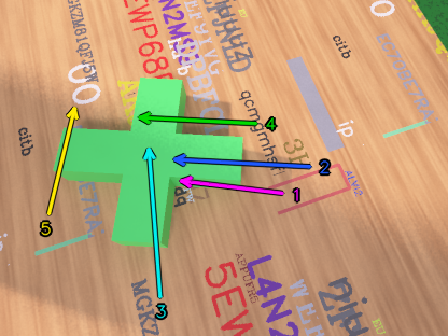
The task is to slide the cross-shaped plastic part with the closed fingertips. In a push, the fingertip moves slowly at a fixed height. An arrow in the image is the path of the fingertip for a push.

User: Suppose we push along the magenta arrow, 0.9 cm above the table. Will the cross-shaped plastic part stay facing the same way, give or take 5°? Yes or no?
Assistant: No
